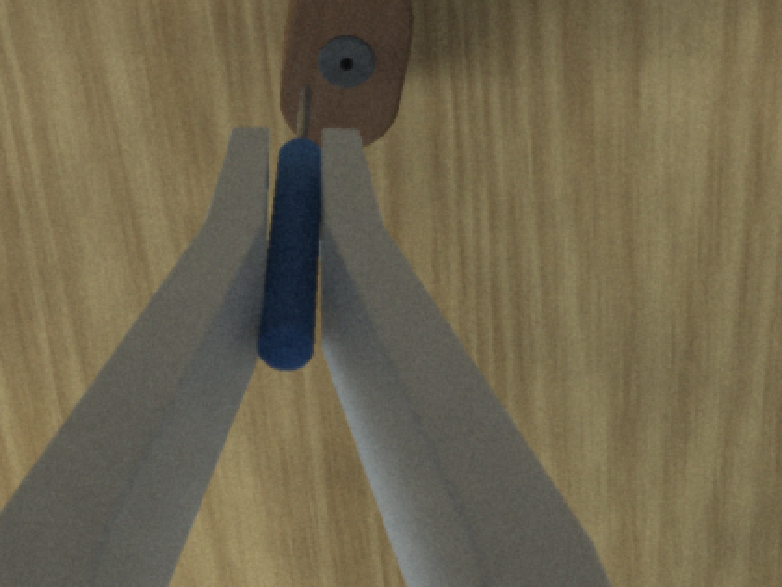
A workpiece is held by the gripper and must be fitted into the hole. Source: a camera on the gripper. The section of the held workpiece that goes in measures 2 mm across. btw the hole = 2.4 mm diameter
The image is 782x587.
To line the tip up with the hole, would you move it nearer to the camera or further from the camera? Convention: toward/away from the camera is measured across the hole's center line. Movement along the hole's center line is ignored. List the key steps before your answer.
Tip at (307, 82), hole at (346, 64)
Gap along the axis ≈ 2.6 mm
Pushed straight in, it lands at (307, 75)
Its miss has a component of 11.3 px further from the camera
Scale that way ≈ 5.32 px/mm
Offset = 11.3 / 5.32 = 2.1 mm
So: Nearer

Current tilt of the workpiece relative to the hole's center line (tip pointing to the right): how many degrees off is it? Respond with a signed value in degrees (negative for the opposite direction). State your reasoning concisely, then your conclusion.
Tip at (307, 82)
50 mm back along its center line: (291, 275)
If it were straight, that would be at (301, 270)
The difference has a component of 10.2 px to the left
At about 7.63 px/mm, that's 10.2 / 7.63 = 1.3 mm
Its rear end leans asin(1.3 / 50) = 1° that way, so its tip points to the right
So: 1

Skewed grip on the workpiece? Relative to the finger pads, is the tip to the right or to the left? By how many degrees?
Right, 2 degrees
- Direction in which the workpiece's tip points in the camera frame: [0.02, -0.43, 0.90]
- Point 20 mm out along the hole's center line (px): (348, 127)
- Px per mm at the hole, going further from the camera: 5.3
